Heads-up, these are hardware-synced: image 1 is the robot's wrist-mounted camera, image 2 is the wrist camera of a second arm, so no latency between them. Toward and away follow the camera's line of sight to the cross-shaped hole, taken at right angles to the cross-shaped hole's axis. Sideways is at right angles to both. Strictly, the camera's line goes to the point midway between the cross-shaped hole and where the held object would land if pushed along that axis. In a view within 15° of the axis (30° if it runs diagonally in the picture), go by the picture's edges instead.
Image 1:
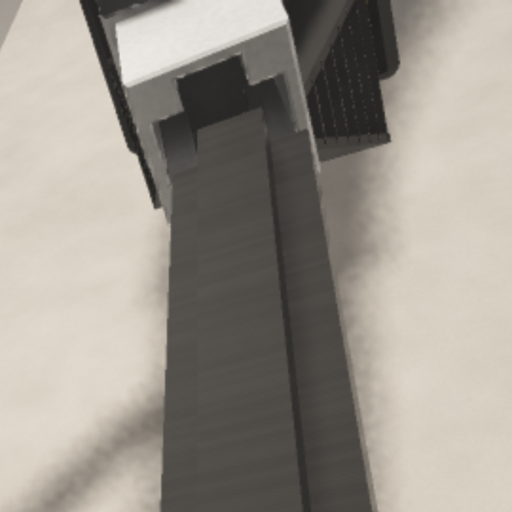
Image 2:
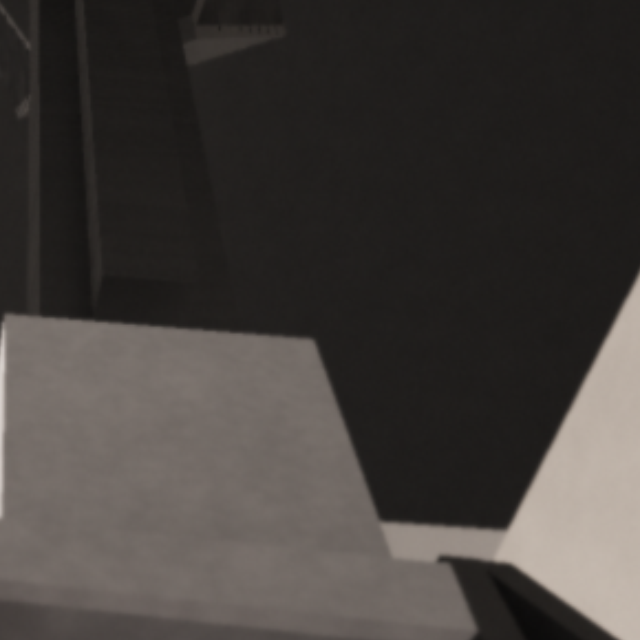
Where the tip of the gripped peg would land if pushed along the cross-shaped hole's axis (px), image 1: [232, 136]
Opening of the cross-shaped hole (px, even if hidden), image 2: [129, 444]
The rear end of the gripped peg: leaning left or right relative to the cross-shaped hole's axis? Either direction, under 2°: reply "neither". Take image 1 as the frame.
Left
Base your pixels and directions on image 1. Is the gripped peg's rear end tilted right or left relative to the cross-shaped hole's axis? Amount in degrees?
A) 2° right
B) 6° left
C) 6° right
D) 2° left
B
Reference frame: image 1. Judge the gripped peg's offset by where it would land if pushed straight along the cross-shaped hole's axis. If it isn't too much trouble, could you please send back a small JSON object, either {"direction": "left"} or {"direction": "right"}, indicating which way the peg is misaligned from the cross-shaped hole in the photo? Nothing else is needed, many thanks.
{"direction": "right"}
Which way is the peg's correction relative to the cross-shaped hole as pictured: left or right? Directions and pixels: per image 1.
Left
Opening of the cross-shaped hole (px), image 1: [224, 130]
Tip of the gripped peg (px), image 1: [246, 180]
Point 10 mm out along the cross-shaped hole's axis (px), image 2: [119, 360]
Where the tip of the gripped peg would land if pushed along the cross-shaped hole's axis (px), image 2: [143, 453]
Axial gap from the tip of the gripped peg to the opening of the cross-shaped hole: 11.3 mm
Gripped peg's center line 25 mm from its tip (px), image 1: [255, 312]
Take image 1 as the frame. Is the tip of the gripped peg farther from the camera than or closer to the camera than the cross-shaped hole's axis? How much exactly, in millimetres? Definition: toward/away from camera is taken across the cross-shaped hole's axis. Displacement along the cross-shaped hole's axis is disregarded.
1.0 mm farther
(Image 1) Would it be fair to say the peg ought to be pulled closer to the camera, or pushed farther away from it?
pulled
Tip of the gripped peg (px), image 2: [130, 359]
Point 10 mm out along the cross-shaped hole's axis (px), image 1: [236, 168]
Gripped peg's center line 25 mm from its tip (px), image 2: [114, 180]
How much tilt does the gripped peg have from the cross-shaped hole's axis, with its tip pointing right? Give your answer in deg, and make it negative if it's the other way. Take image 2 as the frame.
-1
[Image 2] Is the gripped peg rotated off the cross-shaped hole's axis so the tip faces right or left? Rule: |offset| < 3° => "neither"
neither
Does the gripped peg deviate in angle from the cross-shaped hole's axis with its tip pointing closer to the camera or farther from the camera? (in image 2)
Farther
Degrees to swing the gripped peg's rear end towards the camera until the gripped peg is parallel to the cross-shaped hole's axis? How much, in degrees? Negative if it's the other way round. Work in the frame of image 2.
-5
